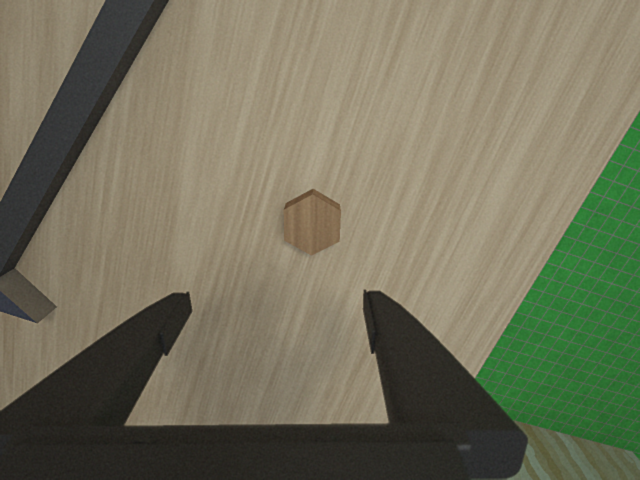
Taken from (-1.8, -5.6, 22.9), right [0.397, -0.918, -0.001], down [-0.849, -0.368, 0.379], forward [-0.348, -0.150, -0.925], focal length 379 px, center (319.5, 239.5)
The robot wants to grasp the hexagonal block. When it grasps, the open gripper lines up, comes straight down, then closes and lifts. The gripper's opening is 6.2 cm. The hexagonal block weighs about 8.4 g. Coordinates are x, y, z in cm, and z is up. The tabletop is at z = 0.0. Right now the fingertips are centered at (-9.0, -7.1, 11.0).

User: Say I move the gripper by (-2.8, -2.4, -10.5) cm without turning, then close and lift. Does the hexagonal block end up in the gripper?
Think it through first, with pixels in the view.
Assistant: Open fingertips: (264, 263) and (359, 262)
Their height above the table: 0.5 cm
Way in: clear.
Between the pads: nothing. They close 0.5 cm to the side of it.
Answer: No.
